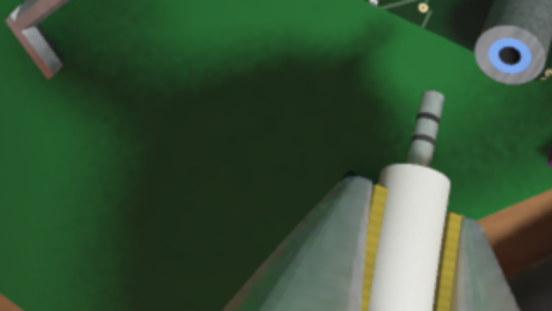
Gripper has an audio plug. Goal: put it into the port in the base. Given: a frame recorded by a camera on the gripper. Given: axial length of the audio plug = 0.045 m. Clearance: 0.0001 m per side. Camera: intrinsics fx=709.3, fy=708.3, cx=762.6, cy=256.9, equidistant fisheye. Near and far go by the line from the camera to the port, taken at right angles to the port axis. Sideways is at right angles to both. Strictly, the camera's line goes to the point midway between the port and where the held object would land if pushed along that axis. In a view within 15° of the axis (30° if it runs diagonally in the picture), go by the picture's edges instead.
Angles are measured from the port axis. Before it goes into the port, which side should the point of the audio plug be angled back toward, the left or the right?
It should be angled back toward the right.
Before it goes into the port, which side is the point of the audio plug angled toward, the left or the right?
It's angled toward the left.
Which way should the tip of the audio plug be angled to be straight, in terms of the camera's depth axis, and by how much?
Away from the camera, 19°
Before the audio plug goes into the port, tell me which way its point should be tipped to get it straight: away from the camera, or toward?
Away
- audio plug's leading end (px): (433, 93)
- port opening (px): (509, 55)
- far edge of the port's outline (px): (506, 64)
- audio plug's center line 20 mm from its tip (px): (408, 219)
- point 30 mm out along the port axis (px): (467, 194)
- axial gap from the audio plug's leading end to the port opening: 10.4 mm
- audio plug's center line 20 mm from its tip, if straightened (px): (395, 191)
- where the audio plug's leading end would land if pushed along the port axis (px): (450, 52)
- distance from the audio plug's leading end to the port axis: 9.8 mm
